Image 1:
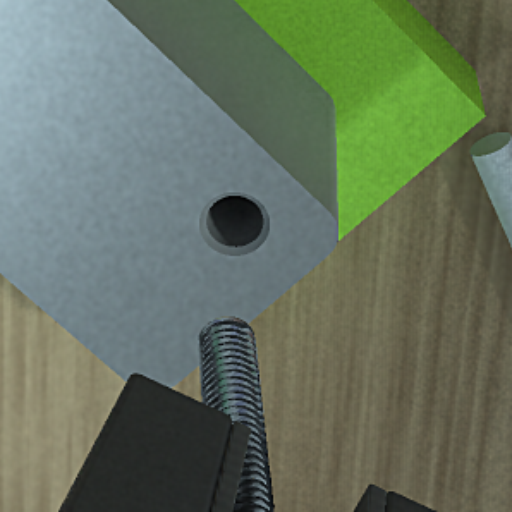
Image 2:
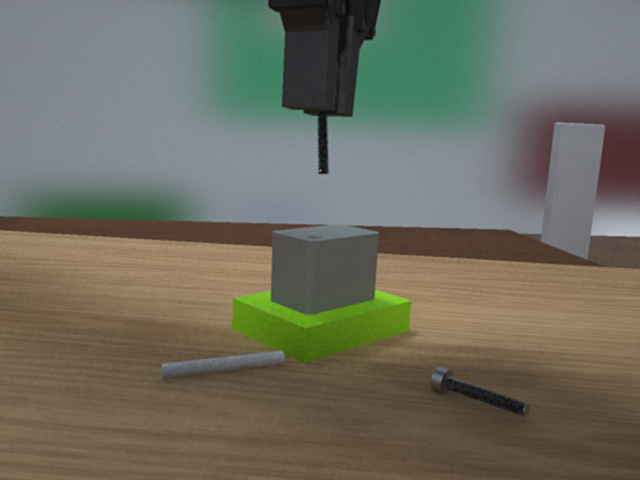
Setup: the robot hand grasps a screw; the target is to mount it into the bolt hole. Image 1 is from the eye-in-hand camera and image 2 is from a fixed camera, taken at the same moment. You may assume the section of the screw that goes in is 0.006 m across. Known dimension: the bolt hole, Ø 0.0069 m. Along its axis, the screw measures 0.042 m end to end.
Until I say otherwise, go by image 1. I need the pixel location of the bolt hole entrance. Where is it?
(234, 224)

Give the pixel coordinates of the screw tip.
(226, 339)

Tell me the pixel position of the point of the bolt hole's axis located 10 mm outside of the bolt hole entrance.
(230, 262)

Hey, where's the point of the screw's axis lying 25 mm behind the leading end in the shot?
(239, 492)

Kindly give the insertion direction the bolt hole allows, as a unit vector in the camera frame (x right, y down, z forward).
[-0.07, -0.37, 0.93]

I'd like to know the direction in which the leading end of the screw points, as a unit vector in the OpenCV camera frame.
[-0.16, -0.43, 0.89]

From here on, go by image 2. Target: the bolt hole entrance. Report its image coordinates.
(314, 236)

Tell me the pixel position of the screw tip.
(323, 173)

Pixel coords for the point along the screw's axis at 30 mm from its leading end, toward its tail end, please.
(322, 115)

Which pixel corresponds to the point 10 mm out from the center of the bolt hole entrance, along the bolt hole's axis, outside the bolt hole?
(315, 218)

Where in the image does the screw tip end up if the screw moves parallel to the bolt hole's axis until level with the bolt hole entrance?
(320, 237)

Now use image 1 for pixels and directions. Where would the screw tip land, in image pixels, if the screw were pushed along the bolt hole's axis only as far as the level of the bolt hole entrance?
(239, 200)

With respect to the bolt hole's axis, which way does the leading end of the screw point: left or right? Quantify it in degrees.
Left, 6 degrees

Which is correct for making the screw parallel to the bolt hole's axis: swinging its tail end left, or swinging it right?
Left

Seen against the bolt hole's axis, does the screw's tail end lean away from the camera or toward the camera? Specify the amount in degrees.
Away, 3 degrees

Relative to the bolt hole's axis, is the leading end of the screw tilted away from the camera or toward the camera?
Toward

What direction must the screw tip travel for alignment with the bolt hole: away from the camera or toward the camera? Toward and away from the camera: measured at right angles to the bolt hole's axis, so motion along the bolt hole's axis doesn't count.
Away

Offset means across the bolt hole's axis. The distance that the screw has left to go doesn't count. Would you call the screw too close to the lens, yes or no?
Yes
